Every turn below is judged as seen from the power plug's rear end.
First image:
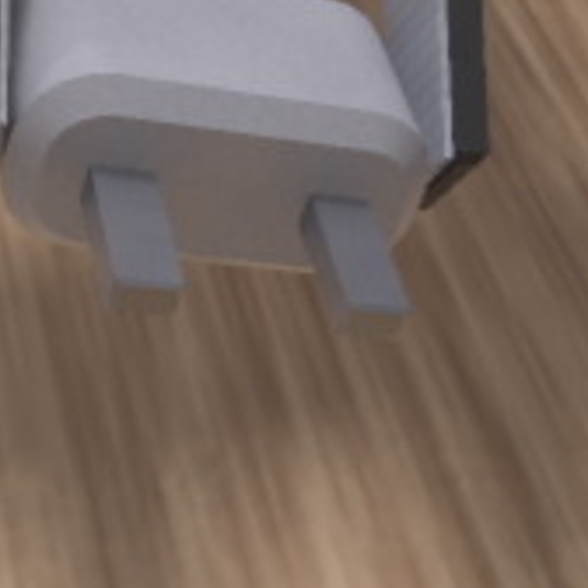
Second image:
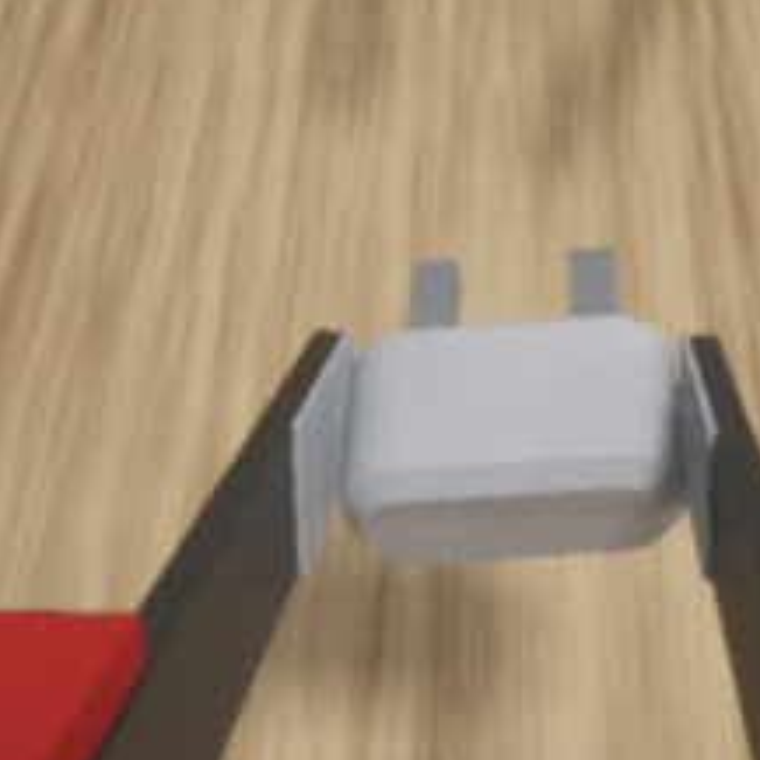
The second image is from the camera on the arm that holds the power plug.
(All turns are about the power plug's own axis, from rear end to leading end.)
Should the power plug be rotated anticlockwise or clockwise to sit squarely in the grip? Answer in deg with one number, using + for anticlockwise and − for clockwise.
-5
